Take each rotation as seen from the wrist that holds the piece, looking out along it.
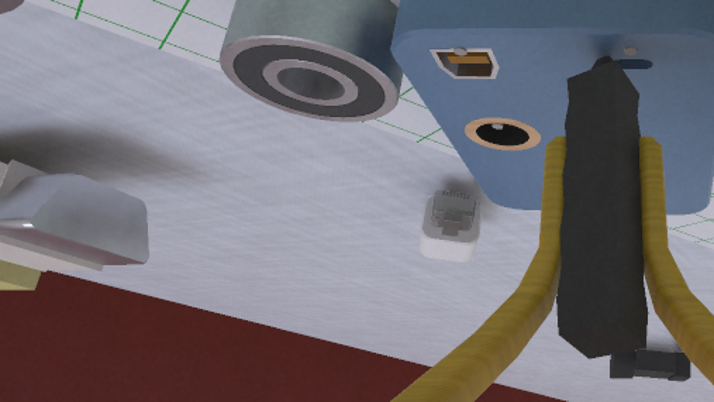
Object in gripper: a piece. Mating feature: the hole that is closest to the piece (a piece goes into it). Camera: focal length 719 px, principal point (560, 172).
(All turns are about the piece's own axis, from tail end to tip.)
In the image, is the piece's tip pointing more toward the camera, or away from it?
away
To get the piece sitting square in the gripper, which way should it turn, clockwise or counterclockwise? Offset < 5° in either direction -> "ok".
clockwise
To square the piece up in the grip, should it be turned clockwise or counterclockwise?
clockwise
